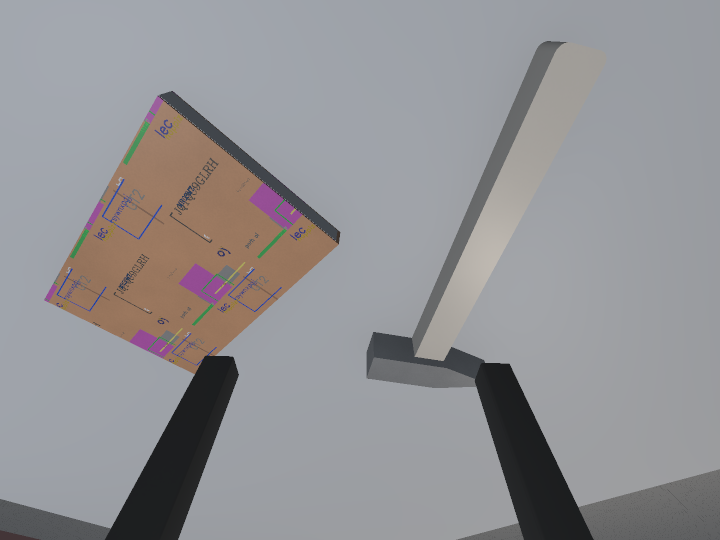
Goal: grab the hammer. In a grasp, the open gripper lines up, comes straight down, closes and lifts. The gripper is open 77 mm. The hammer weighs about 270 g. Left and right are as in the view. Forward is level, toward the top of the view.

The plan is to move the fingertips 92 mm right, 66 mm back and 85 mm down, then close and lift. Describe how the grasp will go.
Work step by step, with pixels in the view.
Open fingertips: [444, 325] and [564, 328]
Their height above the table: 5 mm
Way in: a finger hits the hammer at [435, 332].
Answer: A finger hits the hammer on the way in.
